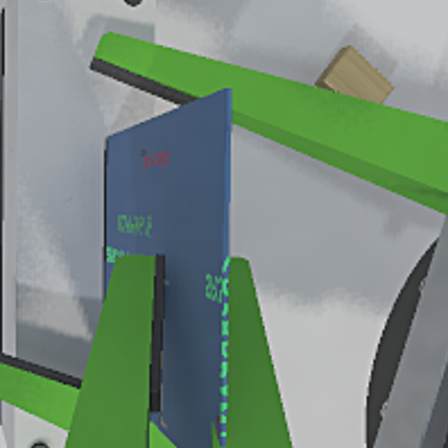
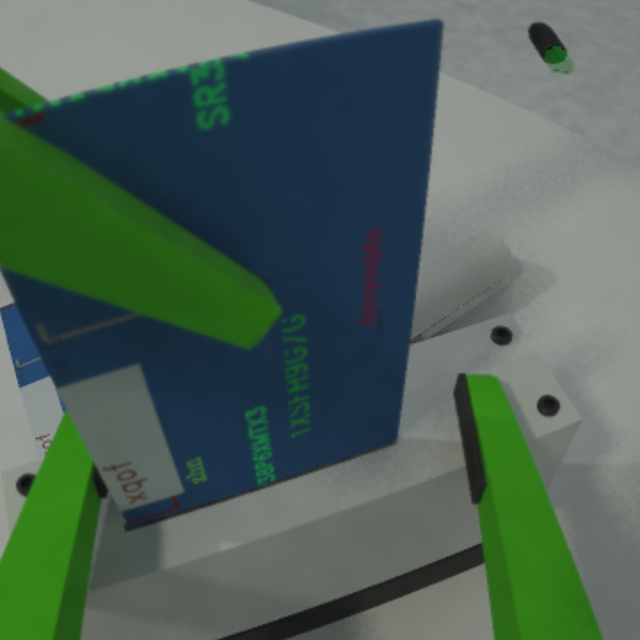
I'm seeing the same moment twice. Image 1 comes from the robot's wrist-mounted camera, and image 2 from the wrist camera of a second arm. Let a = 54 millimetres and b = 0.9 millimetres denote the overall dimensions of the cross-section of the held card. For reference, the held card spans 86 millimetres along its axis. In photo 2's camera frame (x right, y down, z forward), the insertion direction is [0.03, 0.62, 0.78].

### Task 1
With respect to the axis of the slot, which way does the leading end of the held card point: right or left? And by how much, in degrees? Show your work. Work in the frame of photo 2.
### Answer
Leading end at [265, 482]
50 mm back along its center line: [236, 302]
If it were straight, that would be at [236, 302]
The difference has a component of 0.5 px right
At about 7.48 px/mm, that's 0.5 / 7.48 = 0.1 mm
Its rear end leans asin(0.1 / 50) = 0° that way
Final answer: 0 degrees

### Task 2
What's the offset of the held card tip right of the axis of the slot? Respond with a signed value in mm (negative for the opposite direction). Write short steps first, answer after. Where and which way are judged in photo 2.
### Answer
Leading end at [265, 482], slot at [262, 484]
Gap along the axis ≈ 0.2 mm
Pushed straight in, it lands at [265, 483]
Its miss has a component of 2.6 px right
Scale that way ≈ 5.29 px/mm
Offset = 2.6 / 5.29 = 0.5 mm
Final answer: +0.5

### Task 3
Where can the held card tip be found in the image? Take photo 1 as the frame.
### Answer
[107, 254]

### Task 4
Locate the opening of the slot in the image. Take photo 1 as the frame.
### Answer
[107, 256]

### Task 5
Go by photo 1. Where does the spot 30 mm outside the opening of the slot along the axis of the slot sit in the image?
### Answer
[135, 266]

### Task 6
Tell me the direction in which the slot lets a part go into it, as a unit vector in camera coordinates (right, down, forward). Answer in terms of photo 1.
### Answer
[-0.29, -0.04, 0.96]

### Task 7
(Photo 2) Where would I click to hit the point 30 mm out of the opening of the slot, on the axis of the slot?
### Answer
[247, 392]

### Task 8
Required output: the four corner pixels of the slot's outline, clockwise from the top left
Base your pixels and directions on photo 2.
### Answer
[124, 522], [392, 435], [396, 443], [127, 531]

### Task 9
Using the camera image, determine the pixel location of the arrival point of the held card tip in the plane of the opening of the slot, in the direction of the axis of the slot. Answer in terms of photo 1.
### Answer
[107, 254]
